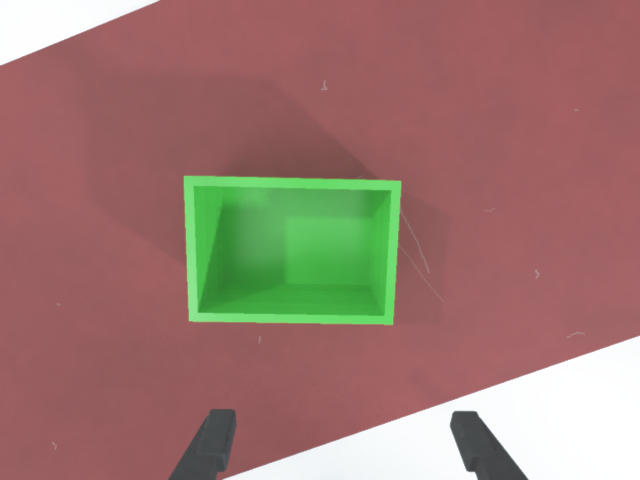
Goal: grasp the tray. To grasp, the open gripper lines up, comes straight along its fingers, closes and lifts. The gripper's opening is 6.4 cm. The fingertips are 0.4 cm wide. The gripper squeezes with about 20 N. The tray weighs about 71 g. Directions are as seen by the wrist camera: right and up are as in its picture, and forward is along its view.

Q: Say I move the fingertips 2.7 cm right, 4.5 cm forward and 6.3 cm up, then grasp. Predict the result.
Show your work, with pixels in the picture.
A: Open fingertips: [324, 214] and [476, 217]
Their height above the table: 6.1 cm
Way in: clear.
Between the pads: nothing. They close 0.8 cm short of it.
Answer: The fingers miss it, and close on air.
